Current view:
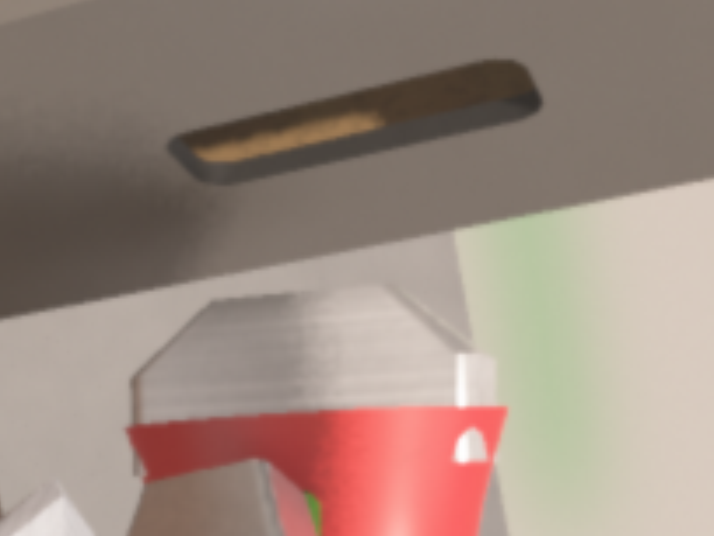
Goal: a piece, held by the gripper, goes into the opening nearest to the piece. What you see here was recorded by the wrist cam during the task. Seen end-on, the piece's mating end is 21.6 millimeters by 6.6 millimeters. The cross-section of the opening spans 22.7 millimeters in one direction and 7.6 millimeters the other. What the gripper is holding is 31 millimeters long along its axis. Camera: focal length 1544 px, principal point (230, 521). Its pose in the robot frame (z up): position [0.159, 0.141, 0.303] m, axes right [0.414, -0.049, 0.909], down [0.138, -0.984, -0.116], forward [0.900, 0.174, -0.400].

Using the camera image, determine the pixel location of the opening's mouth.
(350, 127)
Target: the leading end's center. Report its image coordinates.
(305, 295)
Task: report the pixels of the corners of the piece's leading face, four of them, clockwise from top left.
(206, 300), (389, 283), (406, 290), (228, 306)
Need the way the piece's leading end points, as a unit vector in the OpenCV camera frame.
[-0.04, -1.00, -0.01]
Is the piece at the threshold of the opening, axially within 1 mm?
no
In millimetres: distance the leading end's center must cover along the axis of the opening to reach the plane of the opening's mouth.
10.3 mm
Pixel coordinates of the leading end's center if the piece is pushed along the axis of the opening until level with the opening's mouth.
(301, 138)
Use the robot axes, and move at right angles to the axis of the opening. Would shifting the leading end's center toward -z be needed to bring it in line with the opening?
no
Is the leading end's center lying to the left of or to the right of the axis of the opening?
left
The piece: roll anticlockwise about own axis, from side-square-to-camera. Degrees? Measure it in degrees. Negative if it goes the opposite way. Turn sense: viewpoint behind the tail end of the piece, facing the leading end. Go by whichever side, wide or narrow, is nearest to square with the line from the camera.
19
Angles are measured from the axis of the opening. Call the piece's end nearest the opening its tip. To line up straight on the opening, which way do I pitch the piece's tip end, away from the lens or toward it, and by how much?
Away from the lens, 15°
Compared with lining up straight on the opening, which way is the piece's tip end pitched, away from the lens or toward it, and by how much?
Toward the lens, 15°
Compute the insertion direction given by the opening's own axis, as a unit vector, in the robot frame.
[0.08, 1.00, 0.00]
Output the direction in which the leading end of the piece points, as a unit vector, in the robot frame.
[-0.16, 0.98, 0.09]
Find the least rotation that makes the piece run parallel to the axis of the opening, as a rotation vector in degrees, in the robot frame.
[-5, 0, -14]
